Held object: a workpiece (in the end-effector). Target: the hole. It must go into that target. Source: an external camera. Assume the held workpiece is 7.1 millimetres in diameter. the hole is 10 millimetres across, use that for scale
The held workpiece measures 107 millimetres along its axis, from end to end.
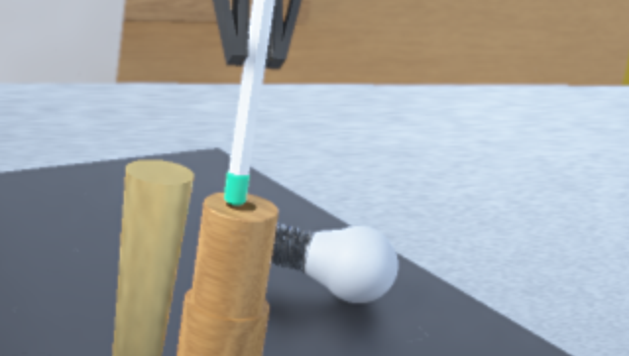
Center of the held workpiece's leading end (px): (234, 202)
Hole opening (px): (241, 205)
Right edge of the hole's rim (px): (257, 207)
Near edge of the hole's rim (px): (240, 211)
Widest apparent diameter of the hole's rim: 31 px
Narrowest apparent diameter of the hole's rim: 11 px
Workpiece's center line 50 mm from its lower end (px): (256, 51)
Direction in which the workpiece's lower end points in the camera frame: [-0.11, 0.91, 0.40]
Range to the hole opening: 51.1 cm
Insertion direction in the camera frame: [-0.11, 0.91, 0.40]
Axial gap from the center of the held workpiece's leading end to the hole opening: 0 mm
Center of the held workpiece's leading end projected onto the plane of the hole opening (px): (234, 202)
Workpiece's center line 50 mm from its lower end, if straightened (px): (256, 51)
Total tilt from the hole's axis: 0 deg
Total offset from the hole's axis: 3 mm
